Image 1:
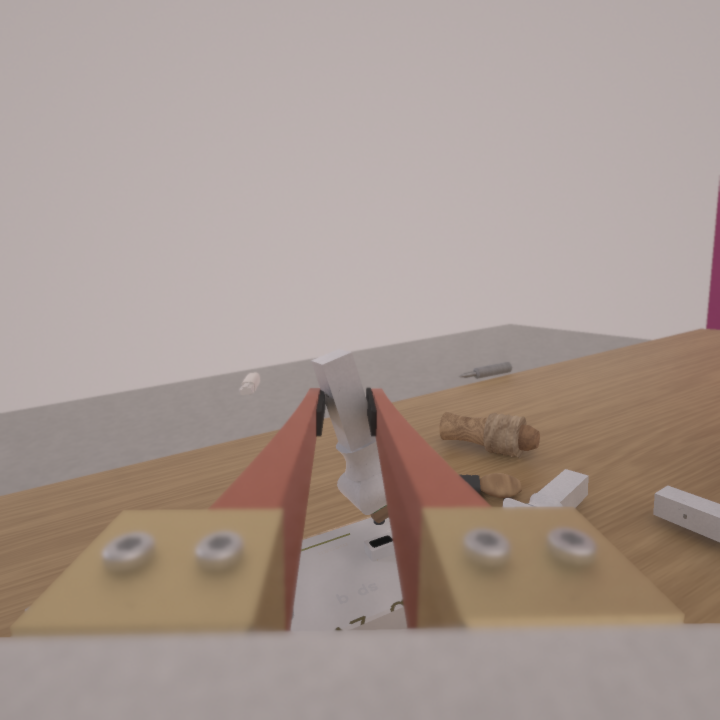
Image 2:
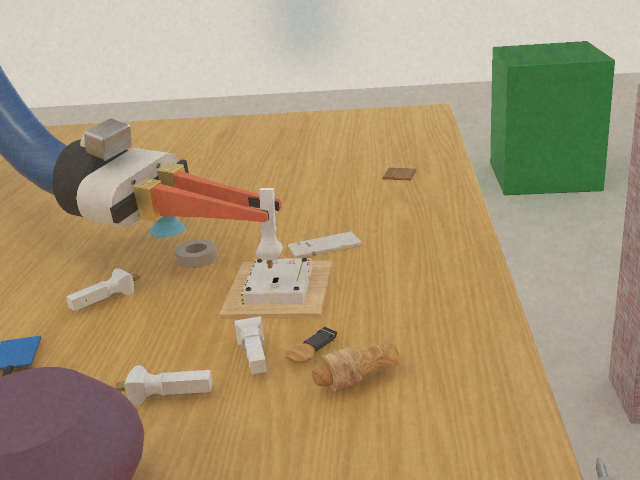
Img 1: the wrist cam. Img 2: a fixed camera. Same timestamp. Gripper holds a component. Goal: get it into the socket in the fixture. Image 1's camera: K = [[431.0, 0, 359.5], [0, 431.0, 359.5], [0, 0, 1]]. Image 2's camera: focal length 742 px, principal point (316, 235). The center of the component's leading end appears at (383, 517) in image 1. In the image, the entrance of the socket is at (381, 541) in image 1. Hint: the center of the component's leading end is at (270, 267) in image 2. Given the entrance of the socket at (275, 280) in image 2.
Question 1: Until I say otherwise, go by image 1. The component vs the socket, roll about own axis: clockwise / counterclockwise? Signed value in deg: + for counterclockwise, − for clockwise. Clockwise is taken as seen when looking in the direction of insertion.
3
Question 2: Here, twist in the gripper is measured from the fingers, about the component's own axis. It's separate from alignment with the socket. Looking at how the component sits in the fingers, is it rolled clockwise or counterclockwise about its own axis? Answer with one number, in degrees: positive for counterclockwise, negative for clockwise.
26
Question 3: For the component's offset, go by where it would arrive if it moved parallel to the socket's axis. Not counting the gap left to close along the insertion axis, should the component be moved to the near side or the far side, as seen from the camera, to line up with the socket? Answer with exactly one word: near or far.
far
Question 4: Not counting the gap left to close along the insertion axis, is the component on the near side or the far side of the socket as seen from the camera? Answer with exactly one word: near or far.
near
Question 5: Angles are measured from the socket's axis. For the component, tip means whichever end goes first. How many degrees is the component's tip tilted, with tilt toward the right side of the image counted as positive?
12°
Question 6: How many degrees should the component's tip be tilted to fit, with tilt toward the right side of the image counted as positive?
-12°
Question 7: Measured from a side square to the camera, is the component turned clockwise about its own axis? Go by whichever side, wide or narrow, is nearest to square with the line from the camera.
No
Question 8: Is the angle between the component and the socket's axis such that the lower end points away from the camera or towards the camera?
Away
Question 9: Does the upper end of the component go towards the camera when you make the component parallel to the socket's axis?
No
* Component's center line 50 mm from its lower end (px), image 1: (344, 396)
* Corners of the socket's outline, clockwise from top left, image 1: (367, 541), (388, 534), (394, 540), (373, 548)
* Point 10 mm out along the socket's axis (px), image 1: (379, 517)
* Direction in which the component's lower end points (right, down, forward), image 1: [0.28, 0.92, 0.27]
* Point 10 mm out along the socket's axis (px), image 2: (274, 269)
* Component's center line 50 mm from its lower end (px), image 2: (267, 207)
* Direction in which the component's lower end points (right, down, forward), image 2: [0.03, 0.98, 0.21]
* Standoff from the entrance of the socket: 11.7 mm
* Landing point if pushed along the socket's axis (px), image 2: (271, 280)
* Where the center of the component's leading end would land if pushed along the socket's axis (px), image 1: (385, 545)
